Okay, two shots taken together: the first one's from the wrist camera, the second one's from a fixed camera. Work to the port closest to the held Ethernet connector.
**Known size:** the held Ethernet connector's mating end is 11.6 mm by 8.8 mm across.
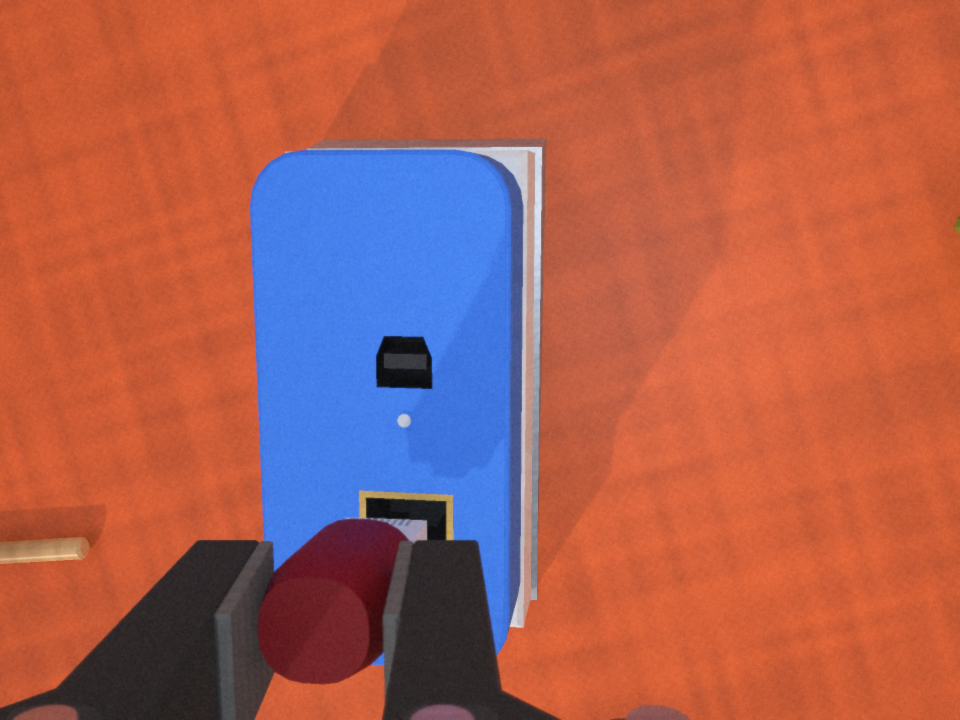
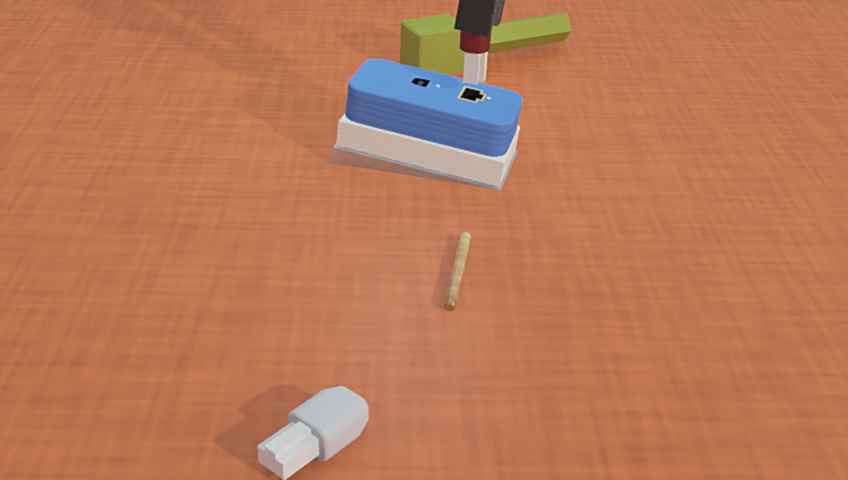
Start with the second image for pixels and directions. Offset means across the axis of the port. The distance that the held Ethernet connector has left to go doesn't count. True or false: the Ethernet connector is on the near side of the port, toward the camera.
True

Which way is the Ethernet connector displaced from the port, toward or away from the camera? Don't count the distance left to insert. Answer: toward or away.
toward

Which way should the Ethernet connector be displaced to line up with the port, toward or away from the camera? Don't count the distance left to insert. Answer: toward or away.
away

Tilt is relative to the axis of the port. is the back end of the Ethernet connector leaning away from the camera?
yes

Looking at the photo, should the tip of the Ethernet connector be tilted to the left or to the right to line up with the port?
To the left.

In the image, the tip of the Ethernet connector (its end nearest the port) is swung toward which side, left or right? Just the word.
right
